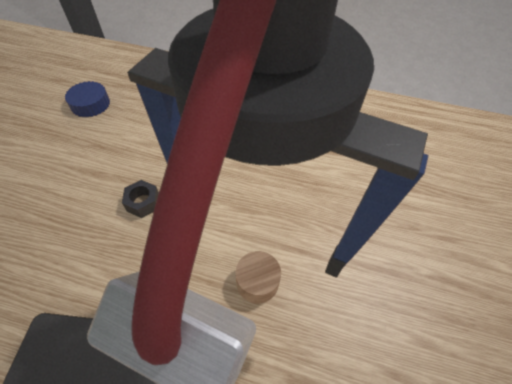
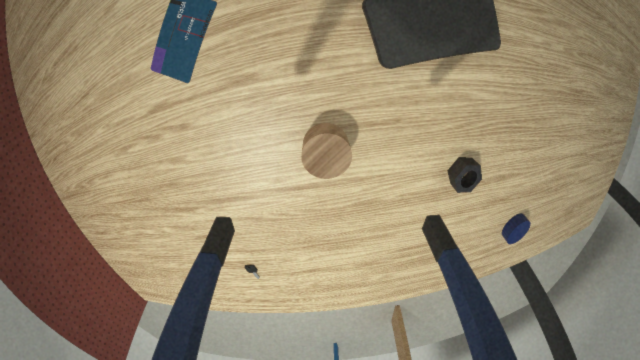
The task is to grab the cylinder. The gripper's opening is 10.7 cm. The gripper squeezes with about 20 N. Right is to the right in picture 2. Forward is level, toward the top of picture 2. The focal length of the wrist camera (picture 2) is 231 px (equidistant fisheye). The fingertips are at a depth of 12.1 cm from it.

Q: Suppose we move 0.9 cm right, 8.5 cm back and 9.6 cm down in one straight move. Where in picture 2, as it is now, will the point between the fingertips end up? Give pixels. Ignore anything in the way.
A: (332, 219)

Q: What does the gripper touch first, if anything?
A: Nothing
